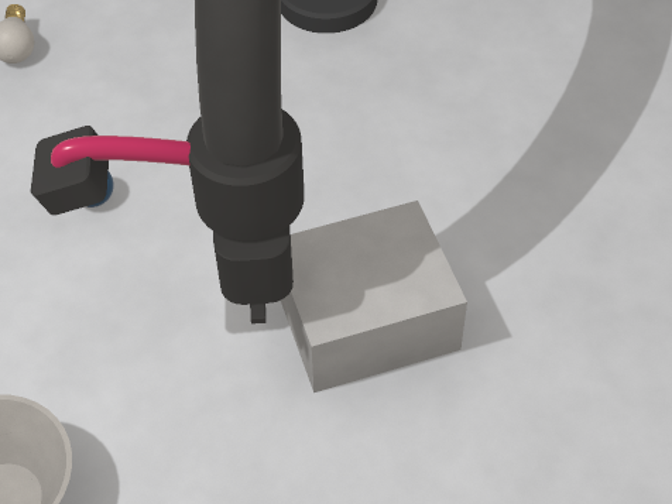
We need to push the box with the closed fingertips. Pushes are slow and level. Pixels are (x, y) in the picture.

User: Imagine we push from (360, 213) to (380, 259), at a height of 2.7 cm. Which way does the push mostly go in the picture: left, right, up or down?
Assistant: down

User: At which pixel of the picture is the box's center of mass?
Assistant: (366, 295)

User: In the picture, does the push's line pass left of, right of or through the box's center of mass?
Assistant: Right of it

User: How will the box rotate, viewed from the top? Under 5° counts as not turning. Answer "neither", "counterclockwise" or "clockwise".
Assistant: clockwise
